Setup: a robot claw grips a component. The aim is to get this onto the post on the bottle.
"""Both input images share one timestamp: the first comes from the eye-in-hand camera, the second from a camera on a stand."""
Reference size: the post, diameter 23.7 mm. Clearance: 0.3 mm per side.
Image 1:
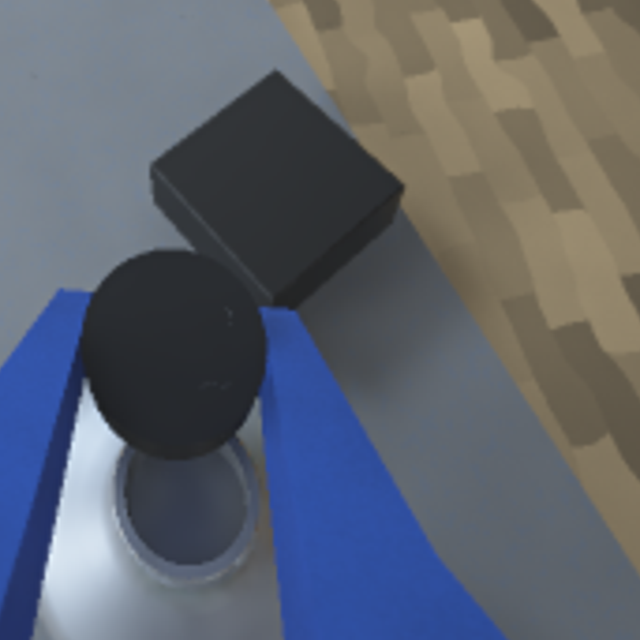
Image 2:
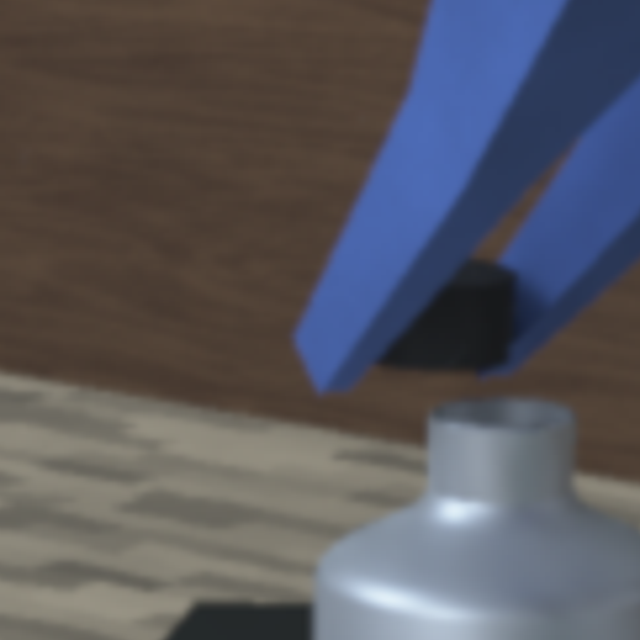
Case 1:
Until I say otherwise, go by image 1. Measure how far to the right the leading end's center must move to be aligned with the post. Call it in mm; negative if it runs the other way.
0.9

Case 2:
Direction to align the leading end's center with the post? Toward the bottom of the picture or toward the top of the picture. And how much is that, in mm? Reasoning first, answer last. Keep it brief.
Leading end at (172, 363), post at (185, 491)
Gap along the axis ≈ 7.0 mm
Pushed straight on, it lands at (173, 375)
Its miss has a component of 116.5 px toward the top of the picture
Scale that way ≈ 6.78 px/mm
Offset = 116.5 / 6.78 = 17.2 mm
Answer: Down, 17.2 mm
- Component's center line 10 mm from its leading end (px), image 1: (172, 347)
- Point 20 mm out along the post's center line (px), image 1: (182, 466)
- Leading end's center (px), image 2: (425, 354)
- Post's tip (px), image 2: (502, 412)
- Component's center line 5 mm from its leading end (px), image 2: (427, 324)
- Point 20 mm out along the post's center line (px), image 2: (504, 288)
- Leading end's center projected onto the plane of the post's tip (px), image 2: (424, 397)
